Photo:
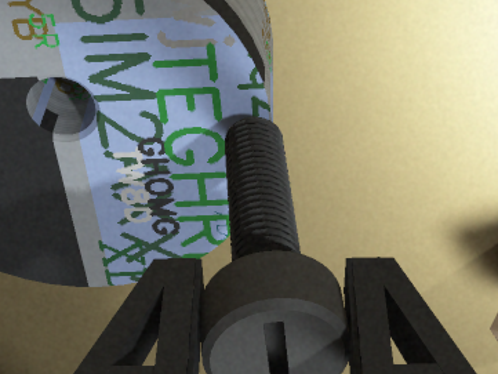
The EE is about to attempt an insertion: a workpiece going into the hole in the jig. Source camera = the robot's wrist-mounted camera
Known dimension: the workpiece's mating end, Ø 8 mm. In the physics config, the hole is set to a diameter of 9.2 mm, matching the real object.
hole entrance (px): [60, 109]
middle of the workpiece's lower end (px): [253, 140]
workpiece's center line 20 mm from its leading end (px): [263, 234]
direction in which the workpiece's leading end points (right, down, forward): [-0.08, -0.60, 0.80]
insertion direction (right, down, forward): [0.00, -0.62, 0.79]
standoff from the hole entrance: 2.7 mm
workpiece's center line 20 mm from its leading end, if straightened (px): [250, 238]
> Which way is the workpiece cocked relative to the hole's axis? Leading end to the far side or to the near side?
far side
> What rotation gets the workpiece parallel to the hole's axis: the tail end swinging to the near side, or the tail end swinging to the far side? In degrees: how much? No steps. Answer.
2.5° to the far side
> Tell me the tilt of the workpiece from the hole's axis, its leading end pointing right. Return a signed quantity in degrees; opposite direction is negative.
-4.2
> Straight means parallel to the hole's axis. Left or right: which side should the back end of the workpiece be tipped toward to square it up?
Left
